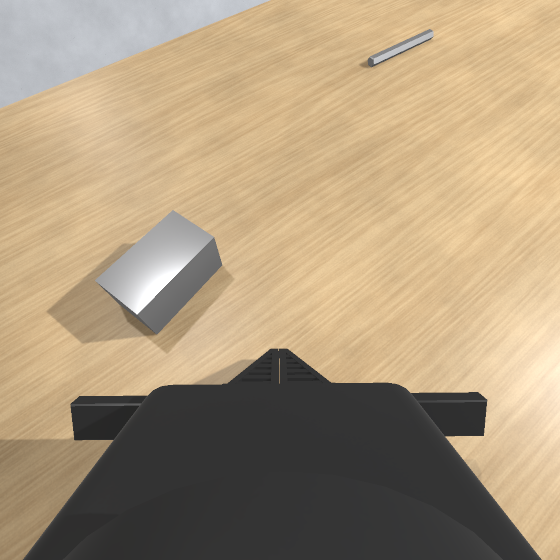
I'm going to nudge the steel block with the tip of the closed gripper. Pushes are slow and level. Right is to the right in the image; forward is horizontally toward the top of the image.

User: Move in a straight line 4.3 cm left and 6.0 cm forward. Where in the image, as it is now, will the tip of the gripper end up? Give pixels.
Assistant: (200, 249)

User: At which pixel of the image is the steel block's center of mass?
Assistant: (165, 272)

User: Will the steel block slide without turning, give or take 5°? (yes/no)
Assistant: no
